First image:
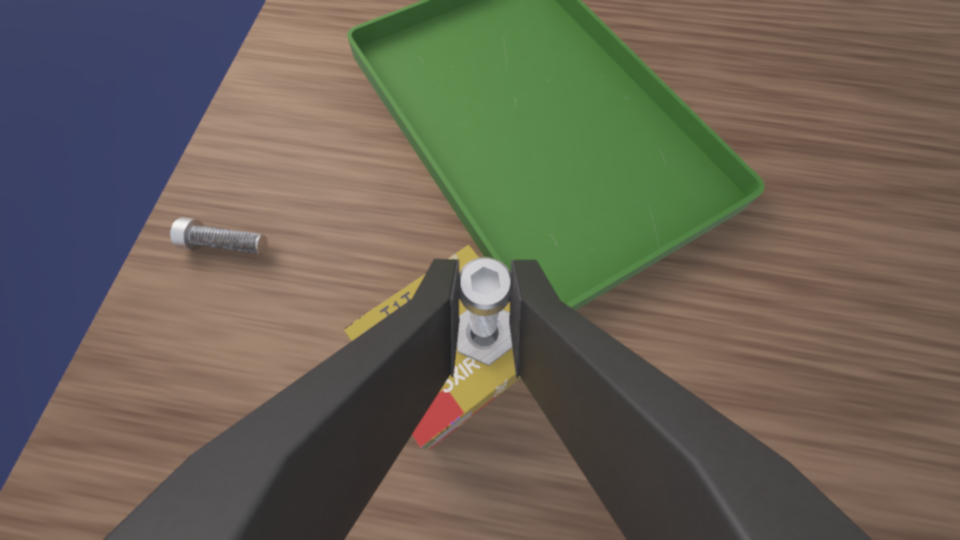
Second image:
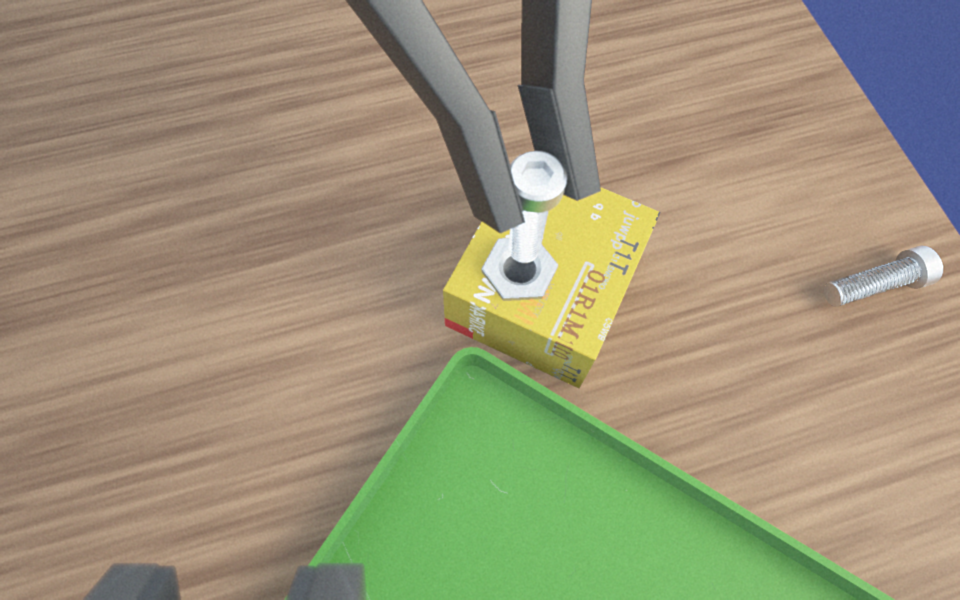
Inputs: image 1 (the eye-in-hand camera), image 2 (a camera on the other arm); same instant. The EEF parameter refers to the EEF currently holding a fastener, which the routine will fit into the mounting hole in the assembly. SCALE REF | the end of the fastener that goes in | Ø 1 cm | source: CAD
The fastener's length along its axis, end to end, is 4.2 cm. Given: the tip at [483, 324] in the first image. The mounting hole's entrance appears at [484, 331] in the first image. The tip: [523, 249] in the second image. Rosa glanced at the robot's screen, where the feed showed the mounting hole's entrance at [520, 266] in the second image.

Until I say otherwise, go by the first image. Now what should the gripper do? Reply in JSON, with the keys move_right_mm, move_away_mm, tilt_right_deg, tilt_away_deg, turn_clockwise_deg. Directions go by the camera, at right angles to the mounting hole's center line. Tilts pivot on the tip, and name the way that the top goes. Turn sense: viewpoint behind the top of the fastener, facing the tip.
{"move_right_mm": 0.4, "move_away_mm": 0.2, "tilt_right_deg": 0, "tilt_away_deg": 0, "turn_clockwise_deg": 0}
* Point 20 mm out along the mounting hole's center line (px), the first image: [485, 316]
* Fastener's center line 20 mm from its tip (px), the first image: [484, 306]
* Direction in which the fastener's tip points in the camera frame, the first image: [0.00, 0.39, 0.92]
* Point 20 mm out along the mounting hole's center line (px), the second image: [525, 236]
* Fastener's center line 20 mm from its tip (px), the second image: [529, 217]
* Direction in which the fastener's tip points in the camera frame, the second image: [-0.03, 0.41, 0.91]
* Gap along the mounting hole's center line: 11 mm
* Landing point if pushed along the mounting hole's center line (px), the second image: [521, 265]
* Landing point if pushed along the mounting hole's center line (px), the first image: [483, 332]
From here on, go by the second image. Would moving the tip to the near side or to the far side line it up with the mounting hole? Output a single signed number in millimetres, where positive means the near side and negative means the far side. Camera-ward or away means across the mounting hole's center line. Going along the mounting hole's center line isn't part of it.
0
